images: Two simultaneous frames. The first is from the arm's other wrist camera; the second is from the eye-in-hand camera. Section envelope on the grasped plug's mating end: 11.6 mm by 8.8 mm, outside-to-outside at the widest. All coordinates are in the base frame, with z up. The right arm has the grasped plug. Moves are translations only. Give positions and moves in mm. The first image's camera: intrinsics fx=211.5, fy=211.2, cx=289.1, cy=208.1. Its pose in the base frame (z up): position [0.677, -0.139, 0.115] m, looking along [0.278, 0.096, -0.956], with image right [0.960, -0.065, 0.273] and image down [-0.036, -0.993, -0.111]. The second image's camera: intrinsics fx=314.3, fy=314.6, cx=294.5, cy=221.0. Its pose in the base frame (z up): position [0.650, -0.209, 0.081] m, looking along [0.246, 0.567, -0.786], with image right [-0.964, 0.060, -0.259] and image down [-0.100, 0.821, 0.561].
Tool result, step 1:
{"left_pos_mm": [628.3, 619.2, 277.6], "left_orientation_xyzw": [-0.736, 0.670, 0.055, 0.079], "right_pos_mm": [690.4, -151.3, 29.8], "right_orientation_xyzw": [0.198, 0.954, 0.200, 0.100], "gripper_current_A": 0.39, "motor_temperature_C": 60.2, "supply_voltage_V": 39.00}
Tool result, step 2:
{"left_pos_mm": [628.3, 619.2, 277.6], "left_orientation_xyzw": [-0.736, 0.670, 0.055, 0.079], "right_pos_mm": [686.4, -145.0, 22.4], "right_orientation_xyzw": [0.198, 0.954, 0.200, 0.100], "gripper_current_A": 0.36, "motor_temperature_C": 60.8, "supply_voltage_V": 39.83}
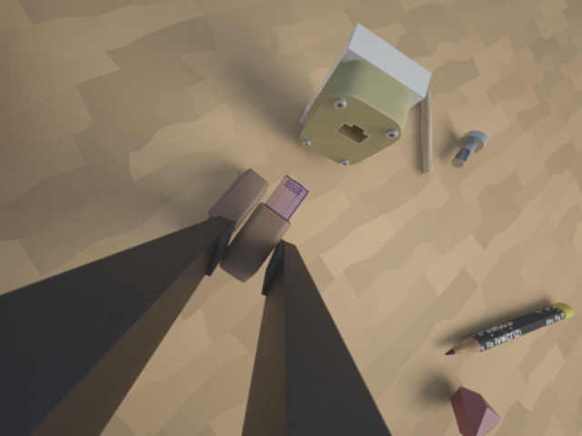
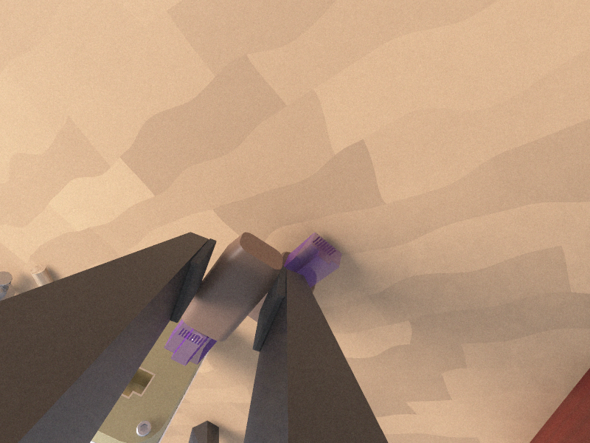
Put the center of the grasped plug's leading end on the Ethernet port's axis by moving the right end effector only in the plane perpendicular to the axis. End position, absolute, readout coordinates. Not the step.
[699.6, -151.1, 26.0]

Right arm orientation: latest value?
[0.198, 0.954, 0.200, 0.100]
